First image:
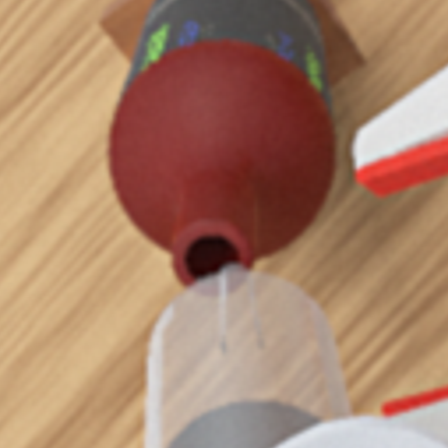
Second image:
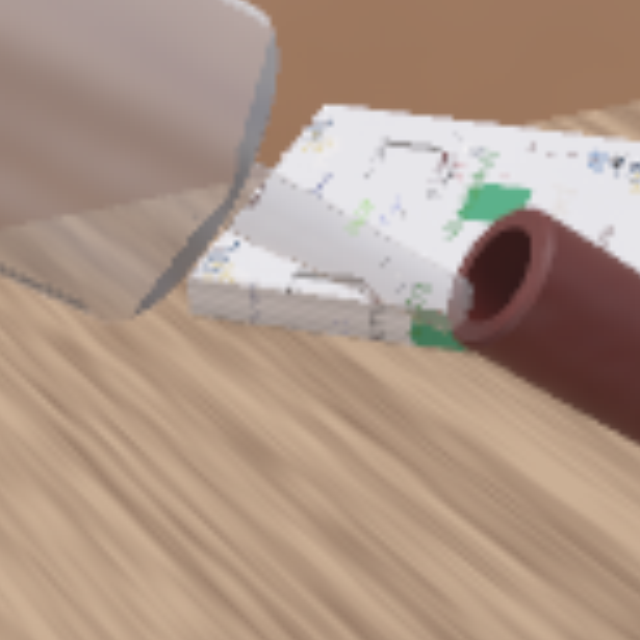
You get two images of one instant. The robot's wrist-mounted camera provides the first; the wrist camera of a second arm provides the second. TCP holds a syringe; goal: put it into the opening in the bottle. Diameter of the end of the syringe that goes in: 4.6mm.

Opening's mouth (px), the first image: (212, 260)
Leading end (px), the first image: (235, 277)
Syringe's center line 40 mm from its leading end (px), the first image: (250, 439)
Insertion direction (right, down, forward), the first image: [0.00, -0.38, 0.92]
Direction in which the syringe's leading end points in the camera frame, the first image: [-0.06, -0.38, 0.92]
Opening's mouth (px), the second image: (495, 274)
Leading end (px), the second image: (453, 305)
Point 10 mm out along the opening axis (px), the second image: (379, 205)
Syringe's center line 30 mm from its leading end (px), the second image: (55, 100)
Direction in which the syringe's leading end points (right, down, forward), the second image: [0.73, 0.39, 0.56]
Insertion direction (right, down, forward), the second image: [0.74, 0.43, 0.52]
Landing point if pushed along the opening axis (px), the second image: (477, 319)
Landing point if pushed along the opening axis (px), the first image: (235, 271)
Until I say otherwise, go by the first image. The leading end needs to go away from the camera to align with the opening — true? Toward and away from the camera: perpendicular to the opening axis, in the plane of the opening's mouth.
No
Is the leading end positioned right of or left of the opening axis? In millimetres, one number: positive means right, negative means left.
3.0
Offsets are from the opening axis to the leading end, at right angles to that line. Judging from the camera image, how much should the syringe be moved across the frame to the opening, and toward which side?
3.0 mm toward the left
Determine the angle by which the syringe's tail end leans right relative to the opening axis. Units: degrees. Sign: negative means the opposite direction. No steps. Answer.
3
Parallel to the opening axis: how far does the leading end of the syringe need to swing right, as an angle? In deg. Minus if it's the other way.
3
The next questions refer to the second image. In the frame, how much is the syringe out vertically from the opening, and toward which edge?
3.2 mm, toward the bottom edge
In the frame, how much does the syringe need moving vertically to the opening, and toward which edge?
3.2 mm, toward the top edge
